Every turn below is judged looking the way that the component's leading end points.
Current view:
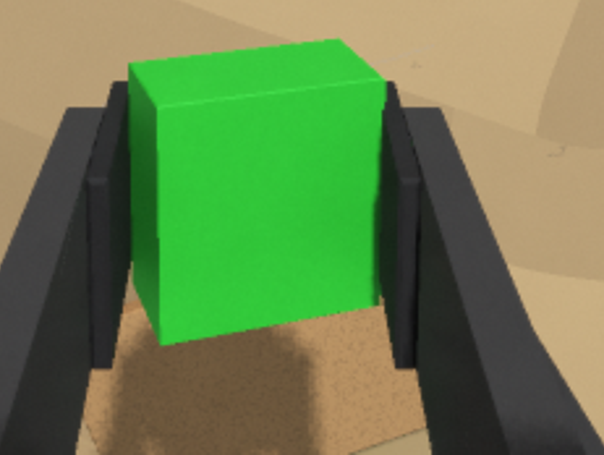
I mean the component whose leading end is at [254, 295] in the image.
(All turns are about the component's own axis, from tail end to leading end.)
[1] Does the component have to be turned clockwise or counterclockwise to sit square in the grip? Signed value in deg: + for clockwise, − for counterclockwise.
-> 18
